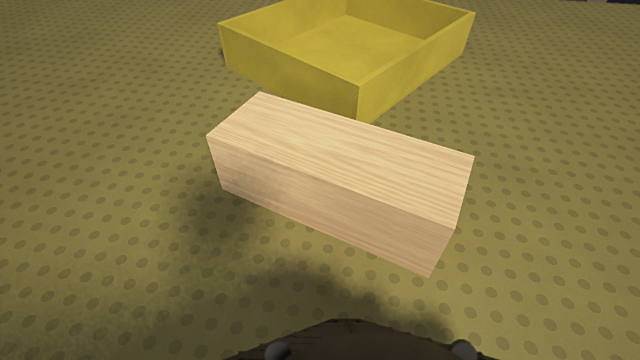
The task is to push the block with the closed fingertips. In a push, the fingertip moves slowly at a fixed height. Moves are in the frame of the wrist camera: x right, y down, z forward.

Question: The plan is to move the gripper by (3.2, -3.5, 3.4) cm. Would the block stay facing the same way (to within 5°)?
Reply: No

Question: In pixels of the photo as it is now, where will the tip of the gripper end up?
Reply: (410, 219)

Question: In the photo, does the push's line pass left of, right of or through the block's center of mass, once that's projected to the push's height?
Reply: Right of it

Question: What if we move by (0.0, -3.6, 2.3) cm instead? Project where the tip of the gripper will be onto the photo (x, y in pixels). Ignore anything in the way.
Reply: (341, 219)

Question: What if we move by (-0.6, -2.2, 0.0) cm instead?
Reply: (329, 266)
